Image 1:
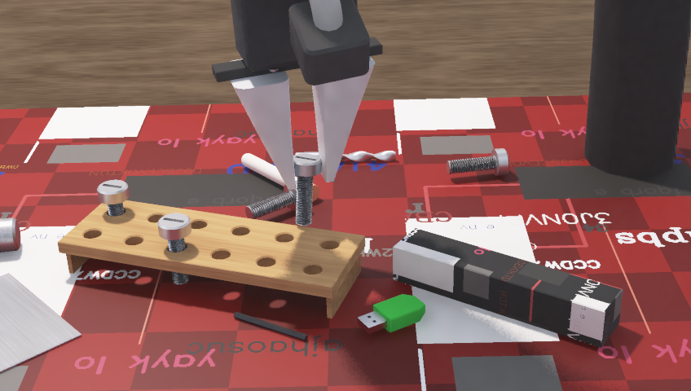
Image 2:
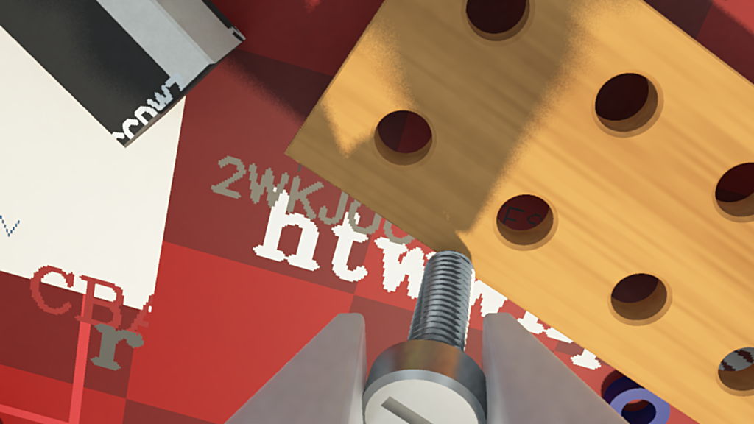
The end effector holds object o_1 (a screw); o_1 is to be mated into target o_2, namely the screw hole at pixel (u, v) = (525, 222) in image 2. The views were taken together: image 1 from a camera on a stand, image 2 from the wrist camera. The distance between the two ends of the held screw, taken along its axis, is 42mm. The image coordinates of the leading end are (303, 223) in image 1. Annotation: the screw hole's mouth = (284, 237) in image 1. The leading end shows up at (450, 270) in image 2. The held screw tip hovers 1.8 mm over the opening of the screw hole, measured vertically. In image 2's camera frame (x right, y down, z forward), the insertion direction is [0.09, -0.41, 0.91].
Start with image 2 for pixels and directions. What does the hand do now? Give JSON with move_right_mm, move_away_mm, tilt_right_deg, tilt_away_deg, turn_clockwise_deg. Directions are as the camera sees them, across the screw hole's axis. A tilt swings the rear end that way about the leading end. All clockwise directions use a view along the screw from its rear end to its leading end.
{"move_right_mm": 15.2, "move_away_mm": -8.1, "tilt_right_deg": 6, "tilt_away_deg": -4, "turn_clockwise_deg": 0}
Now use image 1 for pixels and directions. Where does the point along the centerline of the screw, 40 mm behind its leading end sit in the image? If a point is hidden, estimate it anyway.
(305, 160)
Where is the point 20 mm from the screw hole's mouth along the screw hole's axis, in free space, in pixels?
(282, 207)
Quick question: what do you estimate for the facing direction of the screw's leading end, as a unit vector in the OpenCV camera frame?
[-0.05, 0.93, 0.37]
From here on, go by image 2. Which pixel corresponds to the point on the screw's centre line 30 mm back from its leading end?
(430, 372)
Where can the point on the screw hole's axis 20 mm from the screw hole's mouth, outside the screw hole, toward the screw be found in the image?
(535, 272)
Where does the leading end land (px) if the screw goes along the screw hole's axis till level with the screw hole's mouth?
(450, 266)
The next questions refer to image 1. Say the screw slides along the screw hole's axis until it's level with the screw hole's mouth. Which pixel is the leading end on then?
(303, 225)
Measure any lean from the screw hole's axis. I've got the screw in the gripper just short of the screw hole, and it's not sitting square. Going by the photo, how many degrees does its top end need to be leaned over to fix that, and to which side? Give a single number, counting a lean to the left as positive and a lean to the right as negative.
5°
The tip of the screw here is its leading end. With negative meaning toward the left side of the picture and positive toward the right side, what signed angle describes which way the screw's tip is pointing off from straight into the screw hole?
-5°
